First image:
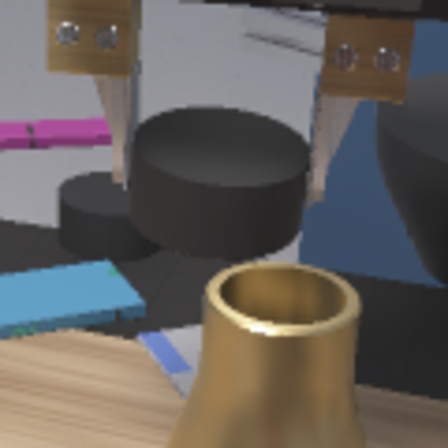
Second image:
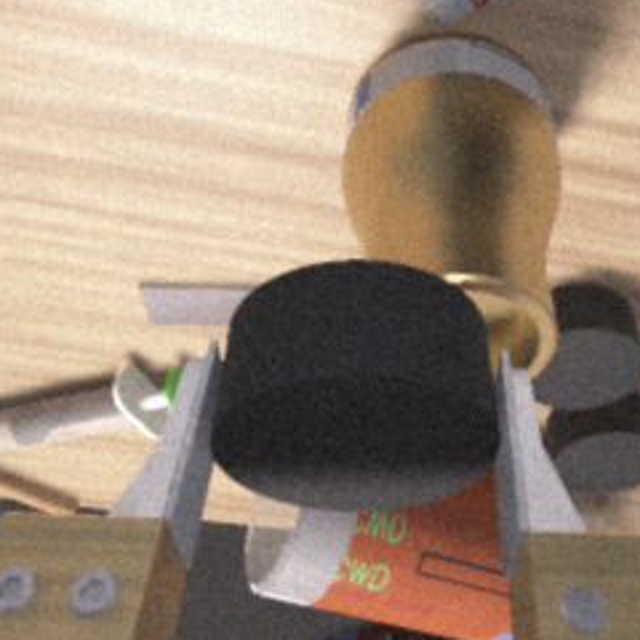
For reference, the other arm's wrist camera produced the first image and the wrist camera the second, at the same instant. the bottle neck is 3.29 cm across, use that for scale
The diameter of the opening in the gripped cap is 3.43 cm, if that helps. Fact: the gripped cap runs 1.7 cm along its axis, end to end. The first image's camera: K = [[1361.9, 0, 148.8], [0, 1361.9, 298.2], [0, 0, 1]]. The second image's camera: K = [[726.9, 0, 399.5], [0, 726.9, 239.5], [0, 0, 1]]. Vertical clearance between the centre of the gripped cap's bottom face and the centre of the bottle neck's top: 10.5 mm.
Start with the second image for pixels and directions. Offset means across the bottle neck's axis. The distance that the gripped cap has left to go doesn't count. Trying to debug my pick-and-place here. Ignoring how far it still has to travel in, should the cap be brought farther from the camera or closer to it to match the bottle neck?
Farther
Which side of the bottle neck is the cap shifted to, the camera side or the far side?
The camera side, 13.6 mm.
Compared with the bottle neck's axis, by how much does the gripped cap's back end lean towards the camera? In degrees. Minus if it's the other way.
-5
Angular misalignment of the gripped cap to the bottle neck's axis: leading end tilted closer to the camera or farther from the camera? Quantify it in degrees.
Closer, 5°
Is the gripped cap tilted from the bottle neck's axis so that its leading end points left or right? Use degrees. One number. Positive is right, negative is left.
-3
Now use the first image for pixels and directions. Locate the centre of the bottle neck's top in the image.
(283, 294)
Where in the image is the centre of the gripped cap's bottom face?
(214, 216)
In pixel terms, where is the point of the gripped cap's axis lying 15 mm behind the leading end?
(221, 154)
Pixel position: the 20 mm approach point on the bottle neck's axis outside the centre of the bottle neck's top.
(291, 207)
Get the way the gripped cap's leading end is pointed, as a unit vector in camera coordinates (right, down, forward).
[-0.08, 0.84, 0.54]
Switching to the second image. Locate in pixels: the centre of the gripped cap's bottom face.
(358, 342)
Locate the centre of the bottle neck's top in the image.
(460, 346)
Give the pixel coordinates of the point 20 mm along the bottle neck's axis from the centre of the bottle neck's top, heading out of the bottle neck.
(466, 451)
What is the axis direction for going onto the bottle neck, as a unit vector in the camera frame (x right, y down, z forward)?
[0.02, -0.67, 0.74]
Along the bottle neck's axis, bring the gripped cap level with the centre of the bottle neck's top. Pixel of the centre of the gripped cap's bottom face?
(362, 289)
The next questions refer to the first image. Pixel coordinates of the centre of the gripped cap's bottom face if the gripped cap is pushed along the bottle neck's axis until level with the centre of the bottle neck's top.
(211, 260)
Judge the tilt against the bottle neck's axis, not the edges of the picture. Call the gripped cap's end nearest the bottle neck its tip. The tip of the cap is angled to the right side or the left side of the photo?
It is angled to the left side.
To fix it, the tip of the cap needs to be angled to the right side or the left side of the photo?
It needs to be angled to the right side.
